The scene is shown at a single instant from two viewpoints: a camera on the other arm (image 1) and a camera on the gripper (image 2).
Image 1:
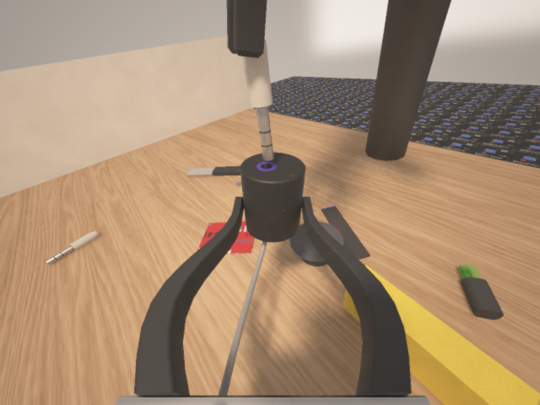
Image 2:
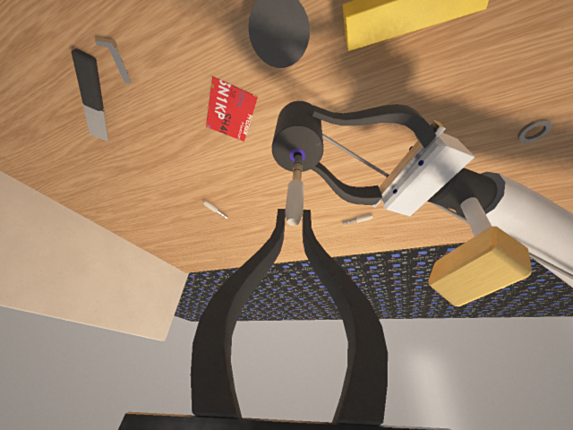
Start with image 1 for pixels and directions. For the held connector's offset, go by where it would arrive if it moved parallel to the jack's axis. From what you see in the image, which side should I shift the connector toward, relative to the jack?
The left
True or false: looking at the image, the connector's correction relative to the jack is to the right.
False
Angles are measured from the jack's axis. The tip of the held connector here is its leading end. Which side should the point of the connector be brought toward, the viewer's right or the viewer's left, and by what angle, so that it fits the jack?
The viewer's left, 6°
